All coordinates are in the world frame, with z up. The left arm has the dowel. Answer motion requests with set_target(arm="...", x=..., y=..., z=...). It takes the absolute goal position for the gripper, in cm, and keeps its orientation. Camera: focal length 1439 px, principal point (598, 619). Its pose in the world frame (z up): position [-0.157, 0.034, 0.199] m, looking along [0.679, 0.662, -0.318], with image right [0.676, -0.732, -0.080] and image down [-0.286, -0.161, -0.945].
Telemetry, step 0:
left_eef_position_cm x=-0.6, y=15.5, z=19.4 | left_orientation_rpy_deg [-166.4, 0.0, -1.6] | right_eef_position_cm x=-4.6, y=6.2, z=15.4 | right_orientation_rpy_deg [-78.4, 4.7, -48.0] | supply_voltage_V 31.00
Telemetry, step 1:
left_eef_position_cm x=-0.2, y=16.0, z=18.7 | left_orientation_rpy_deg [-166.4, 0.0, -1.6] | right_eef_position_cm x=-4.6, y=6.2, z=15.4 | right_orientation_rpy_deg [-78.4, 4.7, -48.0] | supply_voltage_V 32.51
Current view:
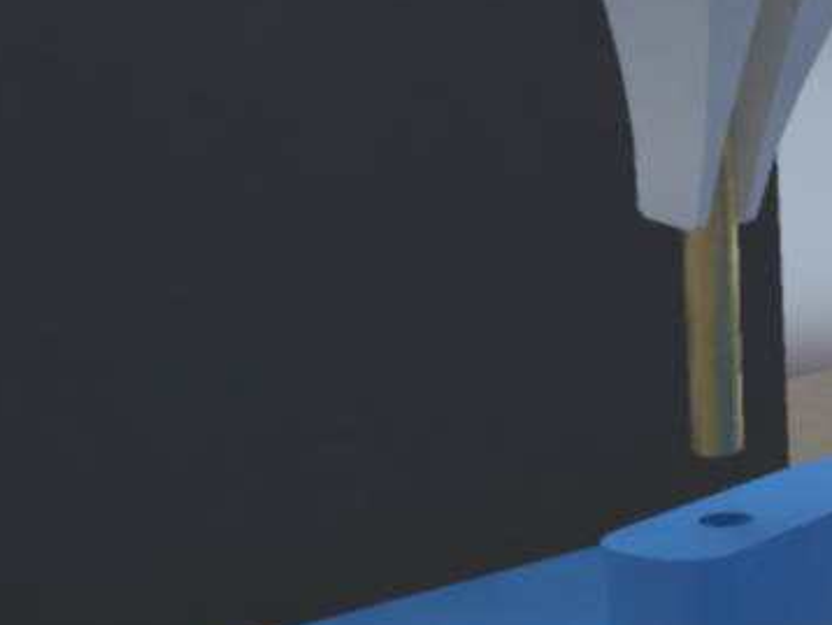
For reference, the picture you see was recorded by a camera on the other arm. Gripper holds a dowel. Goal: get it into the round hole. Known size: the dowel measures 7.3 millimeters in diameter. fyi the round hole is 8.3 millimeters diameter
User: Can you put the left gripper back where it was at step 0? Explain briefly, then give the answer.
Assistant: Now at x=-0.2, y=16.0, z=18.7
Move by x=-0.4, y=-0.5, z=0.7
x: -0.2 - 0.4 = -0.6
y: 16.0 - 0.5 = 15.5
z: 18.7 + 0.7 = 19.4
Answer: set_target(arm="left", x=-0.6, y=15.5, z=19.4)
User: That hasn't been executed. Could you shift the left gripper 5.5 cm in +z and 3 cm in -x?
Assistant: set_target(arm="left", x=-3.2, y=16.0, z=24.2)
